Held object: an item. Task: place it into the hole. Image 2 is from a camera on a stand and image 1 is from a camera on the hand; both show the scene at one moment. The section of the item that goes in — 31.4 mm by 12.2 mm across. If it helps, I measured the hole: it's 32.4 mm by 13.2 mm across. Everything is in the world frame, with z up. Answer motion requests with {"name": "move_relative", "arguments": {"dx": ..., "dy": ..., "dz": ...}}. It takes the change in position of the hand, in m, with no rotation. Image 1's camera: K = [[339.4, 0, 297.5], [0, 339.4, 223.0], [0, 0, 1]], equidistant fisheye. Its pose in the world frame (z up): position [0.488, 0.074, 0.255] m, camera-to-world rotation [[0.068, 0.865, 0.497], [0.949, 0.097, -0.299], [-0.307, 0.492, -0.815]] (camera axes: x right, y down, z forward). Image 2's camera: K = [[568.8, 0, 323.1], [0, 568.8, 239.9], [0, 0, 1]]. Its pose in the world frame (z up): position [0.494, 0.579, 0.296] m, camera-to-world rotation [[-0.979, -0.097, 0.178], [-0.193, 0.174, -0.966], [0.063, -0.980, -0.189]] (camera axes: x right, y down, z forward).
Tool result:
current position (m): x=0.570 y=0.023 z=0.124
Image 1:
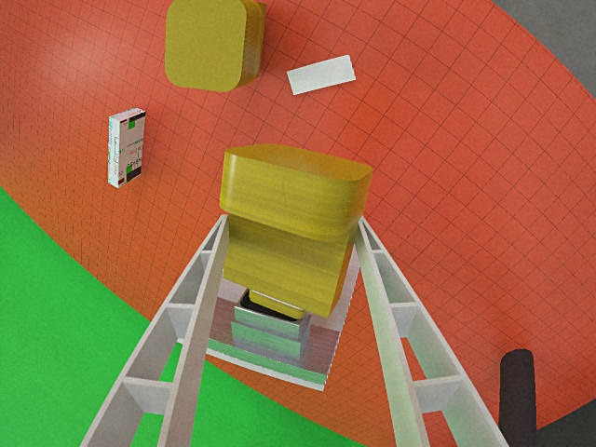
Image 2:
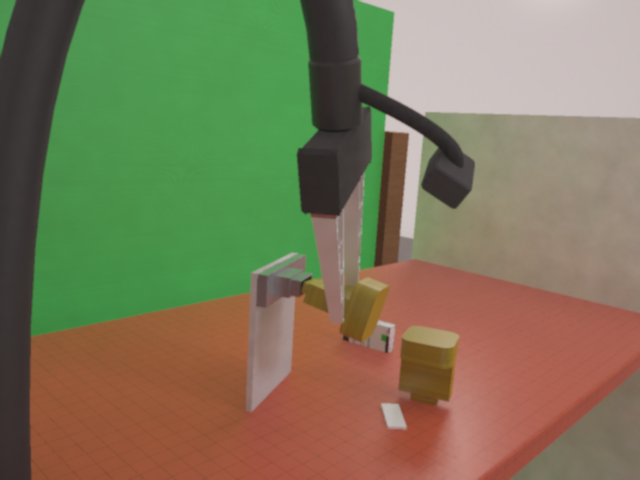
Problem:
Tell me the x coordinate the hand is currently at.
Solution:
0.570 m

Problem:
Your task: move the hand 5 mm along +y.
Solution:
{"name": "move_relative", "arguments": {"dx": 0.000, "dy": 0.005, "dz": 0.000}}
